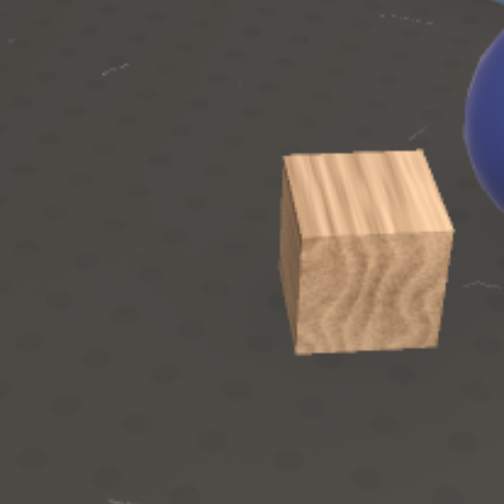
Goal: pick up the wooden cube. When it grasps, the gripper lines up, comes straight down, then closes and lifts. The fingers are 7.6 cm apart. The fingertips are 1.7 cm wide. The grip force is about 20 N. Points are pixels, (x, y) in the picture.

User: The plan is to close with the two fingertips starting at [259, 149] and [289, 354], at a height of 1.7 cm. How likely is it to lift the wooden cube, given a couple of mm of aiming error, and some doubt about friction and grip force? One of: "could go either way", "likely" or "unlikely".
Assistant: likely
